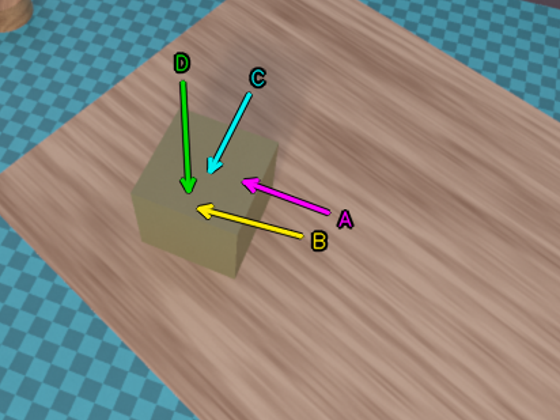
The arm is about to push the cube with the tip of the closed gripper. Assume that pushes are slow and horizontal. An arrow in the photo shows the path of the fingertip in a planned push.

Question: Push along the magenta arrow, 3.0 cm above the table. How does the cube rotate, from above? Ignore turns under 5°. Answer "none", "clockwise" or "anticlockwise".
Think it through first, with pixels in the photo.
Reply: The push goes from (328, 212) to (245, 181).
In the photo, it goes mostly left.
The center of mass is at (207, 194).
The push's line passes above the center of mass.
Pushing left, above the center of mass, turns it counterclockwise.
Answer: anticlockwise
